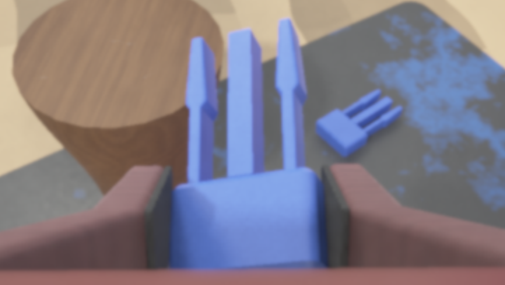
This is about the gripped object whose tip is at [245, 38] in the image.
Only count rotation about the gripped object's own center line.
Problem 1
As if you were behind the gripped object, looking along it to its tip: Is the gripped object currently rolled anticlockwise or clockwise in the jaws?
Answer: Anticlockwise
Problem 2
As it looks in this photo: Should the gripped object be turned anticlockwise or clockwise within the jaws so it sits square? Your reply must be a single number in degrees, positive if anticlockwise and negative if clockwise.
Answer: -19
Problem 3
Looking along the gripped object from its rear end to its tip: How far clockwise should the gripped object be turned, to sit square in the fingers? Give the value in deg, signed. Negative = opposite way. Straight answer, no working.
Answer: 19
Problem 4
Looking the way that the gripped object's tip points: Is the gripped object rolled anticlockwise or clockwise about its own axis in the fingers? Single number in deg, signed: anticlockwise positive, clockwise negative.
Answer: 19
